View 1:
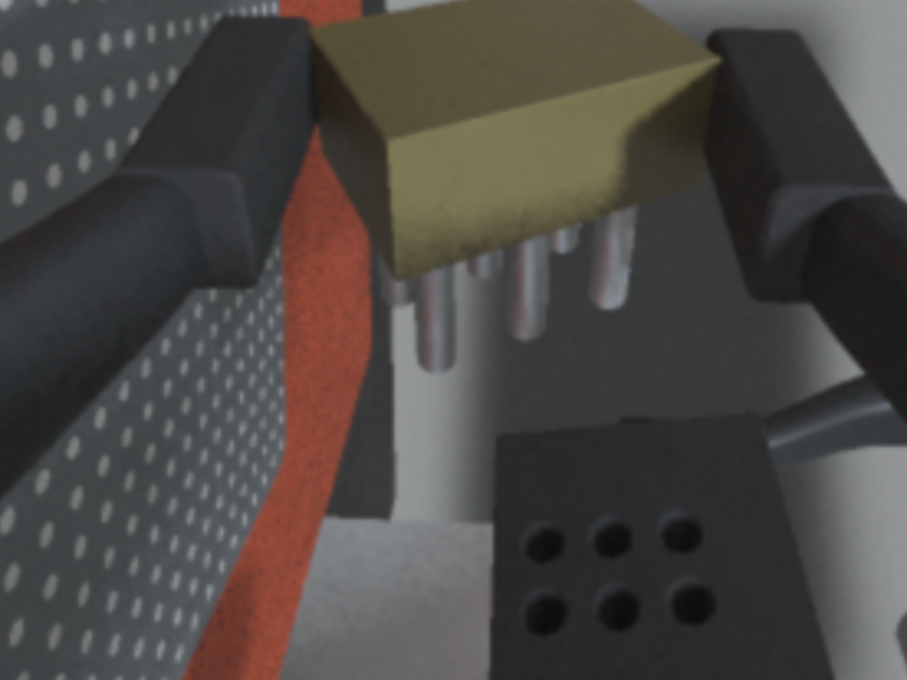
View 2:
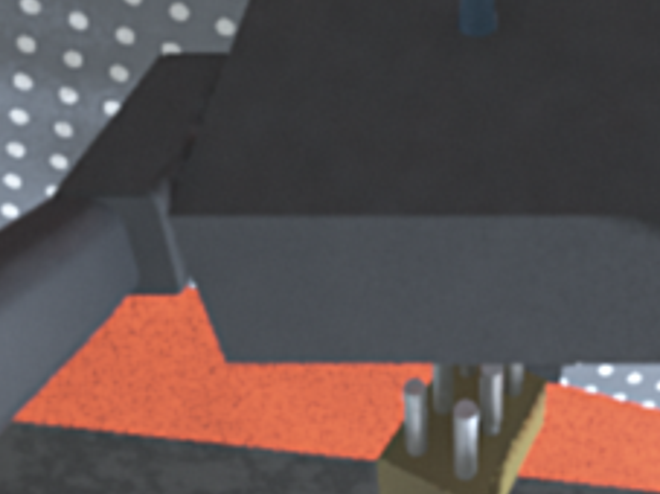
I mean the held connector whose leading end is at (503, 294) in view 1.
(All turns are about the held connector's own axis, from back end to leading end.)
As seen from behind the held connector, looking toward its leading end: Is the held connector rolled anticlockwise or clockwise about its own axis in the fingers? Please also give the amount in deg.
anticlockwise, 28.0 degrees

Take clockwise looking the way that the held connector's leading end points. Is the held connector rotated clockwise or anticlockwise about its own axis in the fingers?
anticlockwise

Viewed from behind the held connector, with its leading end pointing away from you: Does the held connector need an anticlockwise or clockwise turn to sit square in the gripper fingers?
clockwise
